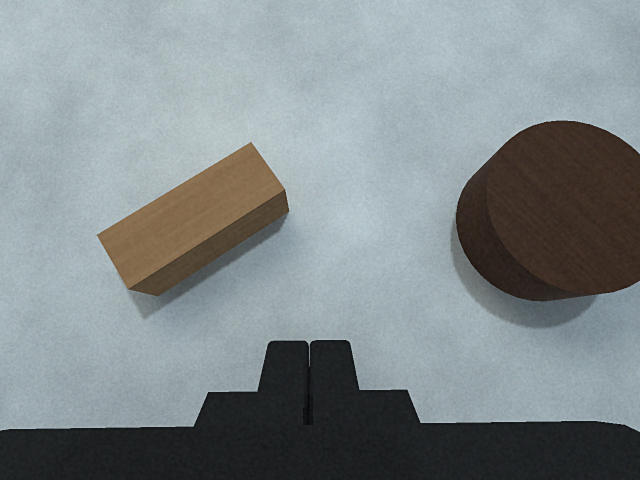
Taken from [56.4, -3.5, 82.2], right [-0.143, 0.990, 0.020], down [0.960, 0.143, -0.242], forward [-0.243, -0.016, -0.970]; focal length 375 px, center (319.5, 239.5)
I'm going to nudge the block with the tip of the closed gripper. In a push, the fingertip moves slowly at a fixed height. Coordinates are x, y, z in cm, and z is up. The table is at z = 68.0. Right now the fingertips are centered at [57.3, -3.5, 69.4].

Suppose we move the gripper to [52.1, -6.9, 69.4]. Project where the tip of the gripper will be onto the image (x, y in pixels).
[237, 200]

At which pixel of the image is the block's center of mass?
[202, 221]

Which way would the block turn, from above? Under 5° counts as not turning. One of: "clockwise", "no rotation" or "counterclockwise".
counterclockwise

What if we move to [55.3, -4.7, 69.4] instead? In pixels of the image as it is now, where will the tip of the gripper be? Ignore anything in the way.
[282, 297]

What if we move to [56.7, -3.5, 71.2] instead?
[311, 347]
